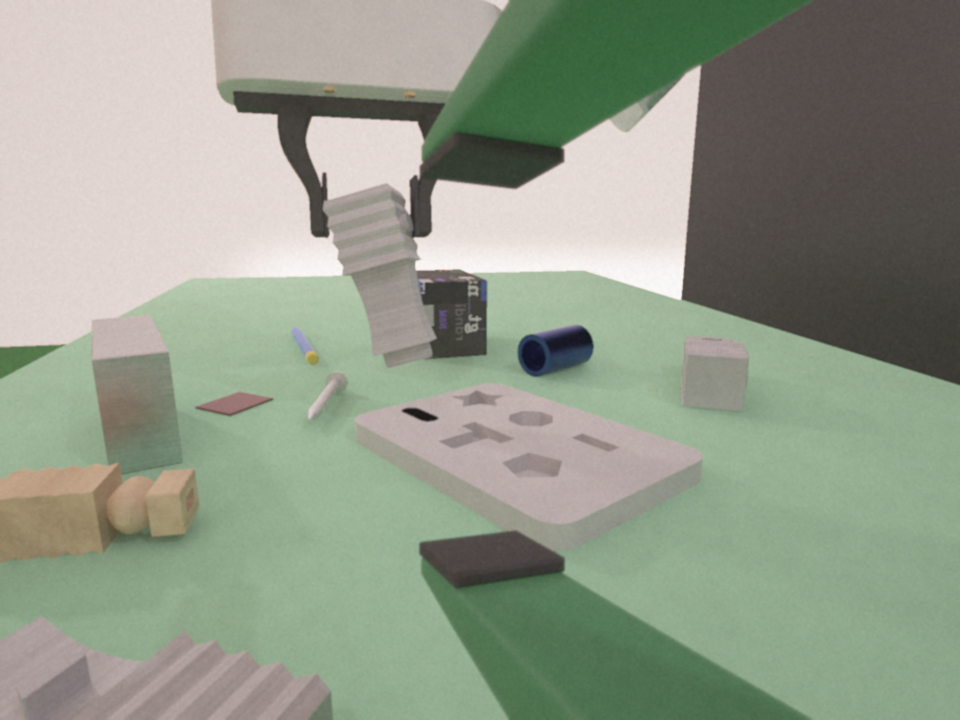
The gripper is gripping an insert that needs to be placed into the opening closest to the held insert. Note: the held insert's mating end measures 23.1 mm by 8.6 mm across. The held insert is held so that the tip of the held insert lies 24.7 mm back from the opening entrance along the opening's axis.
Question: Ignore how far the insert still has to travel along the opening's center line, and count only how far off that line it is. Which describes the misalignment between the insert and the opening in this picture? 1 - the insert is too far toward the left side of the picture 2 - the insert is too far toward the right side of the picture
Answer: 1

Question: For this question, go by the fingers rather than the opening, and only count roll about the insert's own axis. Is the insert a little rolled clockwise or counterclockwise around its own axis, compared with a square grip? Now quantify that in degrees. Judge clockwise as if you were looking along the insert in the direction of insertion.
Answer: Clockwise, 21°

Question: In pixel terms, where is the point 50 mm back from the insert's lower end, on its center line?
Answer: x=381, y=259

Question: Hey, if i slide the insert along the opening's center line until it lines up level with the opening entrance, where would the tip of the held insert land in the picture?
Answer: x=411, y=411

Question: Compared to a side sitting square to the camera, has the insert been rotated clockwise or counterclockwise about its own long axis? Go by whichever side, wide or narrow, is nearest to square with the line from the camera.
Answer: Clockwise

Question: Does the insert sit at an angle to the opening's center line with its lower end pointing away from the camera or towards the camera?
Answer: Towards

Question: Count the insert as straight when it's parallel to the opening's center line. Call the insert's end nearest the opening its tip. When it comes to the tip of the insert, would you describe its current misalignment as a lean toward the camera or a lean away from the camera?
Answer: Toward

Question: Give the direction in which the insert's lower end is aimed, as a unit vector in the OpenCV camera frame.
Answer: [0.26, 0.96, 0.09]

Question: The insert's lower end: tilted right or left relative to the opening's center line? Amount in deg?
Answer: Right, 14°

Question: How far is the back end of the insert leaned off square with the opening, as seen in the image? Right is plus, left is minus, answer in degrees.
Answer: -14°

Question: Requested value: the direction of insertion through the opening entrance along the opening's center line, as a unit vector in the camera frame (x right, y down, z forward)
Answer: [0.00, 0.97, 0.25]

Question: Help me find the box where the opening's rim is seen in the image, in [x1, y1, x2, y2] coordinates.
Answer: [401, 407, 438, 421]

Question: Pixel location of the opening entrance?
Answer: x=419, y=414

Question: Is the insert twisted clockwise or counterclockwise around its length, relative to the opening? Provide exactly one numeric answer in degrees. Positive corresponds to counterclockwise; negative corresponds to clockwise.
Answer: 45

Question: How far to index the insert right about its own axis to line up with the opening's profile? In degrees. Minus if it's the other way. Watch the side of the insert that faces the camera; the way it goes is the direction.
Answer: -45

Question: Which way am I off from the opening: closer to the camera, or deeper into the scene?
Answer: Deeper into the scene.

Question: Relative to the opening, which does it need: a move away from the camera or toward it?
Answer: toward

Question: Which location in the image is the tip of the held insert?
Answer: x=409, y=362
